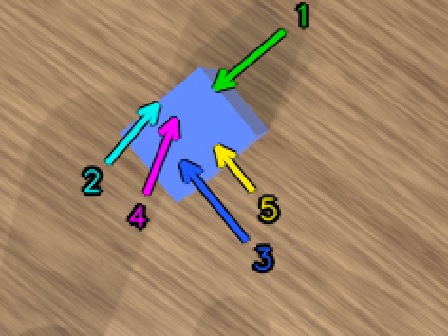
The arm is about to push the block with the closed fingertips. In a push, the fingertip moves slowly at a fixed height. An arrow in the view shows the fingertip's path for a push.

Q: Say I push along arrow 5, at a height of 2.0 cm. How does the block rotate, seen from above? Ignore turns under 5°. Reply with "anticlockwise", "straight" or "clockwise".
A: straight
